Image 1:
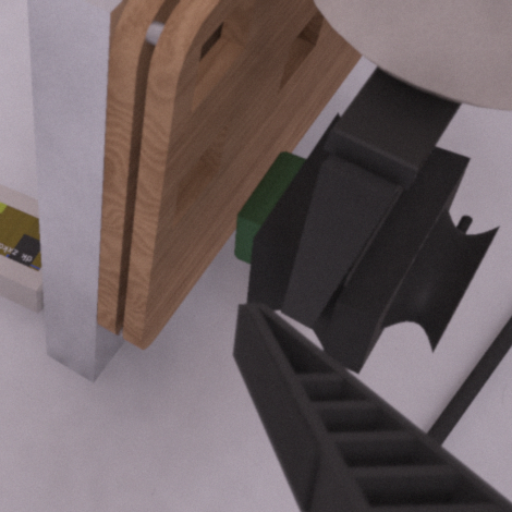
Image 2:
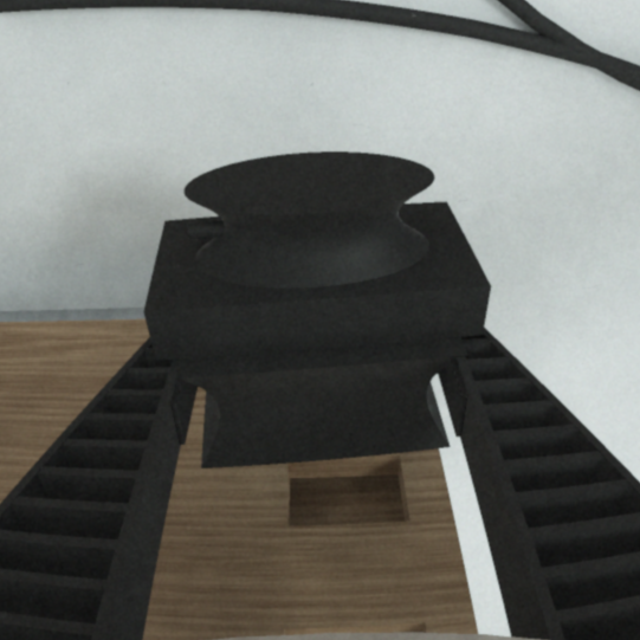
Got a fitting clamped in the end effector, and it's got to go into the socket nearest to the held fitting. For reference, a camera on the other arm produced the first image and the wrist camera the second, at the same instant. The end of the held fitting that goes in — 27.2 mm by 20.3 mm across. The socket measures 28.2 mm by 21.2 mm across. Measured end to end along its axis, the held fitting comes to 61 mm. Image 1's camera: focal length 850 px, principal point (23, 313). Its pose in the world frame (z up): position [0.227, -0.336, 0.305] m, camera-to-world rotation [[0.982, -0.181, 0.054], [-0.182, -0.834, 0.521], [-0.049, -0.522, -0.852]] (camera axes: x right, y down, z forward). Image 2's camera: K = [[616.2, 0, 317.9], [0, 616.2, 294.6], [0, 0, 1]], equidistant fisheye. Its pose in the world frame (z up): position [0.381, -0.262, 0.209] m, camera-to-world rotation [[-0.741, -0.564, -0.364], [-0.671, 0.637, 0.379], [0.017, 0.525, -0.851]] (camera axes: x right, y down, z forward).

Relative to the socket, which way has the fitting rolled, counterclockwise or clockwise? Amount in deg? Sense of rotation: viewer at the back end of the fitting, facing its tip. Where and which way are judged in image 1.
4° counterclockwise

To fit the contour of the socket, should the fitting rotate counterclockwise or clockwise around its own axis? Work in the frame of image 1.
Clockwise

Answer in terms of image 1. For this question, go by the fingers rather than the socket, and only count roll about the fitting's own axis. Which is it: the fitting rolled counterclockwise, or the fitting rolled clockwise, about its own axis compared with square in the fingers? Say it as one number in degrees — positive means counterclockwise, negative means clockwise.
4

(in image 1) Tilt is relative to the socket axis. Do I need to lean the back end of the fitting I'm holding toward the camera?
No.

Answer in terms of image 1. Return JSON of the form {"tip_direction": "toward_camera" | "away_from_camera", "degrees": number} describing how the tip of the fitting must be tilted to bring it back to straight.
{"tip_direction": "toward_camera", "degrees": 4}

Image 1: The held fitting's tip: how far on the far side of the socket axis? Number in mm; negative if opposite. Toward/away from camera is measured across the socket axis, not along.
9

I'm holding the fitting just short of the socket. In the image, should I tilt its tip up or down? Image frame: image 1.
Up

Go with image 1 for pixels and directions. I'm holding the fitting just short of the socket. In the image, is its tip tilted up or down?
Down
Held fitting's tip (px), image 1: (256, 204)
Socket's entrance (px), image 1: (200, 177)
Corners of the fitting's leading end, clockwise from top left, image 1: (280, 152), (274, 194), (234, 254), (237, 214)
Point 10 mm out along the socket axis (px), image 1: (230, 191)
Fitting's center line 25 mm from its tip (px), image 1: (338, 236)
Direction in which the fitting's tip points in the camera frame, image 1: [-0.80, -0.42, 0.42]
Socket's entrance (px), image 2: (346, 489)
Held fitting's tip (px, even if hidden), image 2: (319, 420)
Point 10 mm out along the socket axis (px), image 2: (346, 461)
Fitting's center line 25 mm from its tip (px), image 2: (316, 339)
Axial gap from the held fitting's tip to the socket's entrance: 17 mm
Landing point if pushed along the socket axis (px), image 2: (321, 468)
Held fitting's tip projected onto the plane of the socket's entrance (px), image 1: (207, 180)

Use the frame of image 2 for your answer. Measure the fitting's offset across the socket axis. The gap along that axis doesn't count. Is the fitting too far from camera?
Yes

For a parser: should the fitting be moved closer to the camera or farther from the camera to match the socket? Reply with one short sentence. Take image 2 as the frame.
It should be moved closer to the camera.
